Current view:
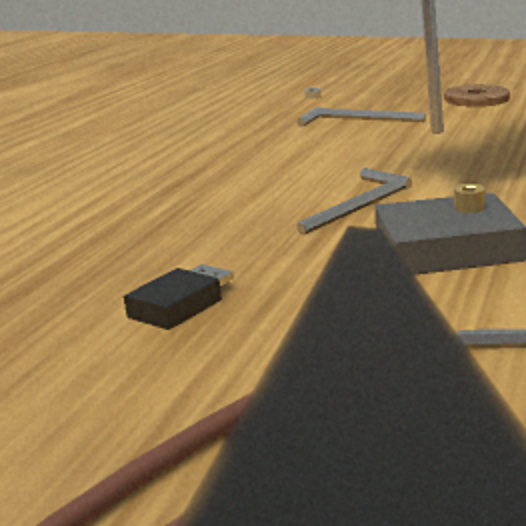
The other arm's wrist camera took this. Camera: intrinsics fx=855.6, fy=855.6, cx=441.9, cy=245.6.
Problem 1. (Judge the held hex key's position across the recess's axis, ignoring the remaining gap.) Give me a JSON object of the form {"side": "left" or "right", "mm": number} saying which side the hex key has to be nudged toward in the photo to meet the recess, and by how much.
{"side": "right", "mm": 12}

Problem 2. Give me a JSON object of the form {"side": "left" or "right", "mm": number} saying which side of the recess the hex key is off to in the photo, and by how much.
{"side": "left", "mm": 12}

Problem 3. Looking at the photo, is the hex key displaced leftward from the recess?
Yes

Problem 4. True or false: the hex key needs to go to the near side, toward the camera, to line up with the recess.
True

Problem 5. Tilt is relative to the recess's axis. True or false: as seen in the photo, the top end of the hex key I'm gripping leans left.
True

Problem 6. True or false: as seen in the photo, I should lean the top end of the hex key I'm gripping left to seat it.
False

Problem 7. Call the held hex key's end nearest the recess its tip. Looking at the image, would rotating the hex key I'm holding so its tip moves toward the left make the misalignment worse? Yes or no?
No
